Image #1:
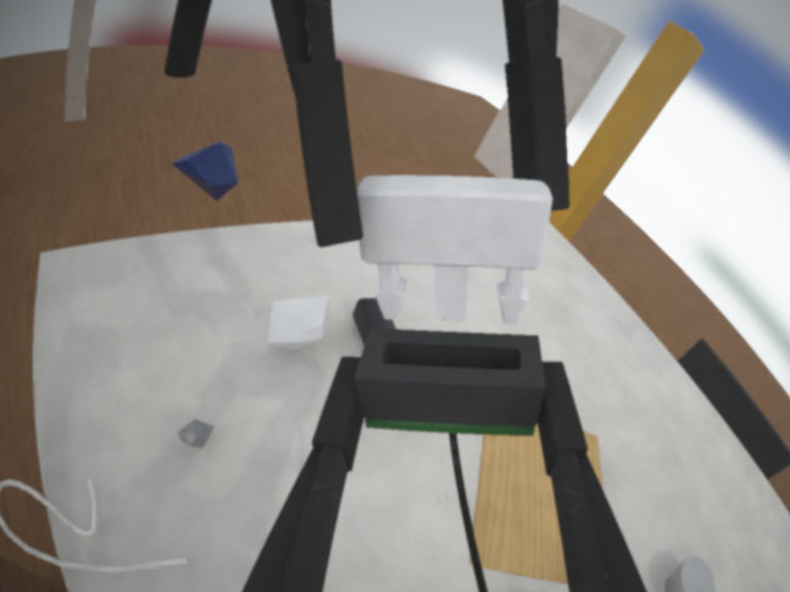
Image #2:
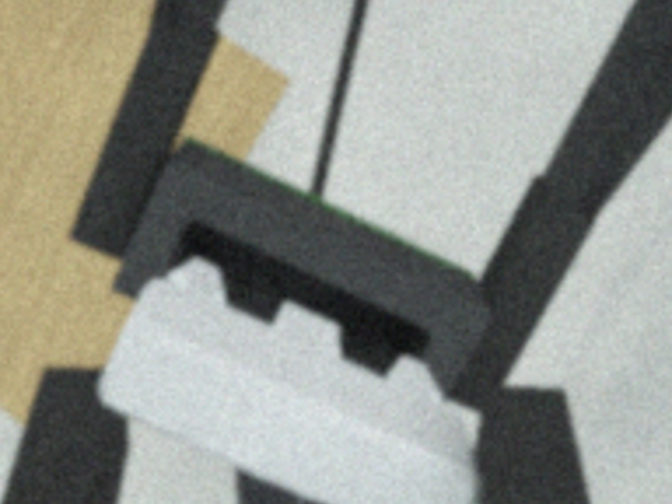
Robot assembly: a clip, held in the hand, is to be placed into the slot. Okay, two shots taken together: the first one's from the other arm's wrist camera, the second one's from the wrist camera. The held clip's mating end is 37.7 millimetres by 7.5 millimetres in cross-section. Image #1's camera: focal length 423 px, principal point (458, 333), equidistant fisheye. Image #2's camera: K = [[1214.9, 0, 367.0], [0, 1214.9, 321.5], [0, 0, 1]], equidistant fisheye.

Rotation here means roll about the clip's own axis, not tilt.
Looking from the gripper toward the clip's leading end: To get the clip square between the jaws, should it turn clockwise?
no
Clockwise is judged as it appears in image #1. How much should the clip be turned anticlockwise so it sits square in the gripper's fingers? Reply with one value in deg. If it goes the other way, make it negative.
+24
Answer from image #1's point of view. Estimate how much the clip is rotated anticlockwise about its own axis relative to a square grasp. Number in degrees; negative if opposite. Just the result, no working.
-24
